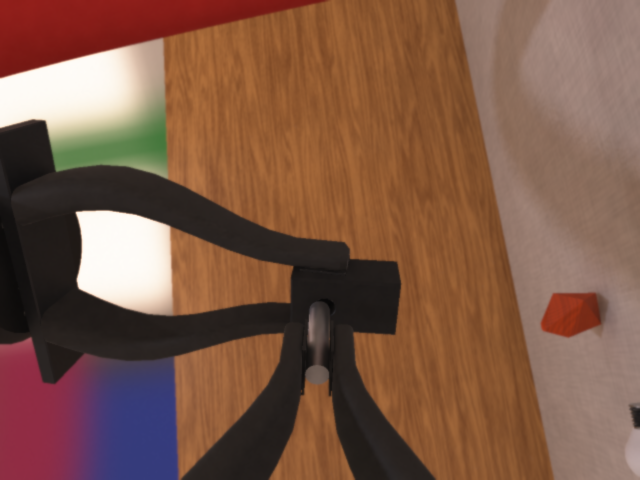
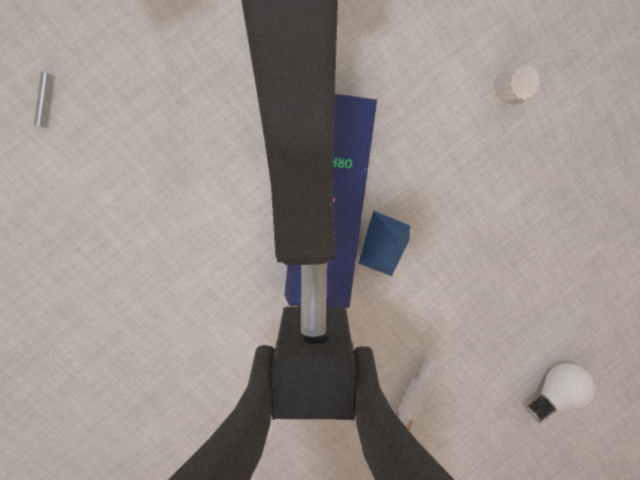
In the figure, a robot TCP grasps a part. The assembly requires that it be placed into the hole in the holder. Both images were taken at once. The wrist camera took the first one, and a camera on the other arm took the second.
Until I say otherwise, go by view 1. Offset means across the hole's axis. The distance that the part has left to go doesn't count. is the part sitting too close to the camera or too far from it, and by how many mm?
too close to the camera, 0.6 mm
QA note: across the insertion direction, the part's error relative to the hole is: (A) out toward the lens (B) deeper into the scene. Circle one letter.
A
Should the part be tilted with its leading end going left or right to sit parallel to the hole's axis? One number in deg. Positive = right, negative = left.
2
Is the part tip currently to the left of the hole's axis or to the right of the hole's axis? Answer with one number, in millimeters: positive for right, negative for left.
-1.6
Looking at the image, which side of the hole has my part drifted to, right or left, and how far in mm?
Left, 1.6 mm
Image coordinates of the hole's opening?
(324, 307)
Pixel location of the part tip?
(319, 309)
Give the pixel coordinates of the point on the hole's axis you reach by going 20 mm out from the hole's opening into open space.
(321, 346)
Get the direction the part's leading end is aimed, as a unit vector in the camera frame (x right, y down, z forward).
[0.02, -0.42, 0.91]
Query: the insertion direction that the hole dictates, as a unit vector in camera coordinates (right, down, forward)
[0.06, -0.42, 0.91]
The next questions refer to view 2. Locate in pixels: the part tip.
(313, 331)
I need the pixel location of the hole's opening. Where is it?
(316, 338)
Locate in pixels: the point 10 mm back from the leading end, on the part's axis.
(313, 293)
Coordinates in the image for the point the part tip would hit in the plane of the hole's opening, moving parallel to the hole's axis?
(313, 340)
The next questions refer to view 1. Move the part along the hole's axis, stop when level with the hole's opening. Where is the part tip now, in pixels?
(319, 305)
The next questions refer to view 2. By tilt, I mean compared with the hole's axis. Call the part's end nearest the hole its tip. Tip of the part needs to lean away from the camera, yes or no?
Yes
